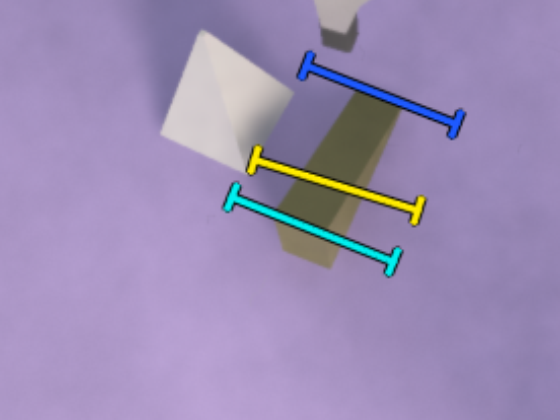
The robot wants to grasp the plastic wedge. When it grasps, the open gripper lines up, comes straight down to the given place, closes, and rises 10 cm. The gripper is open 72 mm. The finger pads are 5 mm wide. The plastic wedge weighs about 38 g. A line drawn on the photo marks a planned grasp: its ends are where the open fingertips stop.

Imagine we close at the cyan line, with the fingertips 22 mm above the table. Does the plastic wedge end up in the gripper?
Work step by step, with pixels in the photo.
Open fingertips: (231, 197) and (393, 261)
Way in: clear.
The fingers overlap it by 20 mm from their tips.
Width at the pads: 21 mm
Once gripped, the pads press on it head-on.
Weight: about 38 g
Center of mass: (332, 188), 22 mm horizontally from the middle of where it's gripped
The pads can hold that.
Answer: Yes.
